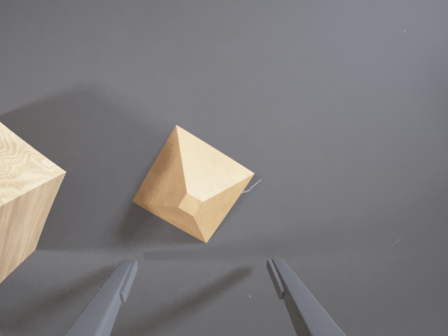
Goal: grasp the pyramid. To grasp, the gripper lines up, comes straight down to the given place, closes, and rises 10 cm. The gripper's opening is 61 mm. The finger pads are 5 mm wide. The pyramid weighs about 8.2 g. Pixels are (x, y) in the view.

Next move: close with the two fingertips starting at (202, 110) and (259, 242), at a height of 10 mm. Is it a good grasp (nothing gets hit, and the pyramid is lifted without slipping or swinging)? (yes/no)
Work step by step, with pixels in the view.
Way in: clear.
The fingers overlap it by 1 mm from their tips.
They meet a corner or a slope.
That's too steep for friction to hold.
Answer: no
